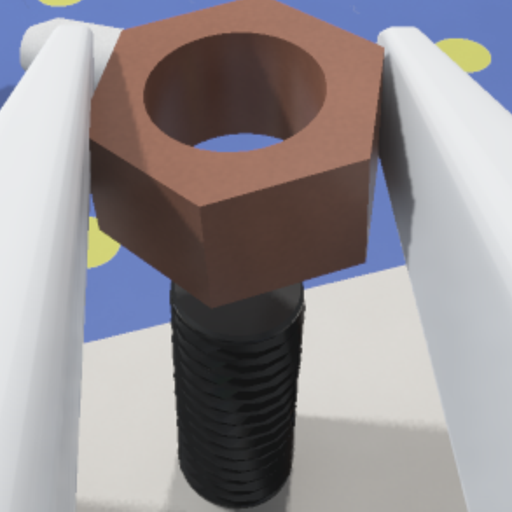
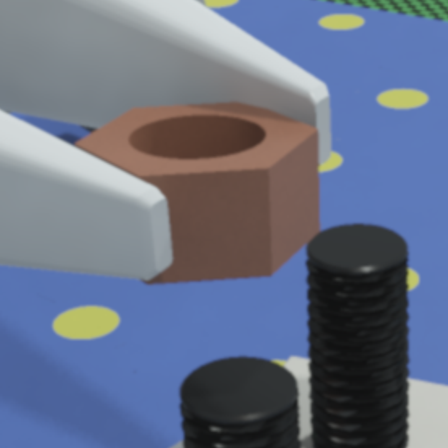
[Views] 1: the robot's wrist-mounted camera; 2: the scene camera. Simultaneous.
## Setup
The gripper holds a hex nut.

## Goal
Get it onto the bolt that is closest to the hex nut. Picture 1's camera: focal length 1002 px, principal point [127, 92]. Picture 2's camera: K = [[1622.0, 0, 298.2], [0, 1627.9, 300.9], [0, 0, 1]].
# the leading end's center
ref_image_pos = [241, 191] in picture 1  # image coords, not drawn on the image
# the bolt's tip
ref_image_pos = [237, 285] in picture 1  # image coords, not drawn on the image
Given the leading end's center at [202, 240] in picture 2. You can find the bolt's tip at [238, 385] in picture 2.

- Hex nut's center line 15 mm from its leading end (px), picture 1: [234, 101]
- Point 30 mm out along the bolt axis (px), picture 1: [239, 126]
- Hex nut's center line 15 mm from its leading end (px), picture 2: [197, 148]
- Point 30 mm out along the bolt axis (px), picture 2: [228, 217]
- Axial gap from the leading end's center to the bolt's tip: 24 mm
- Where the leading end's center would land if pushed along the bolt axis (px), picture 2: [211, 374]
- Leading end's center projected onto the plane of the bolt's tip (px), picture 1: [239, 316]
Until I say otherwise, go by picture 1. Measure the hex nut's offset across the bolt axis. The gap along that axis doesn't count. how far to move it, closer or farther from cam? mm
farther, 6 mm
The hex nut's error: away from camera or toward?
Toward the camera.
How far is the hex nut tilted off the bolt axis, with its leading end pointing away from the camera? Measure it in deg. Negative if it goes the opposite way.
3
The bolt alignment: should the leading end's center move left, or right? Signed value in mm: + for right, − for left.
0
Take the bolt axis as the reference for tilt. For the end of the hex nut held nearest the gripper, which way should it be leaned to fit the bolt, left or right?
right
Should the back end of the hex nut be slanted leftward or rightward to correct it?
It should be slanted rightward.
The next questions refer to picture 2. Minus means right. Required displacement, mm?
-4 mm
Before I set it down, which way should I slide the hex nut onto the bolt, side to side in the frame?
Right
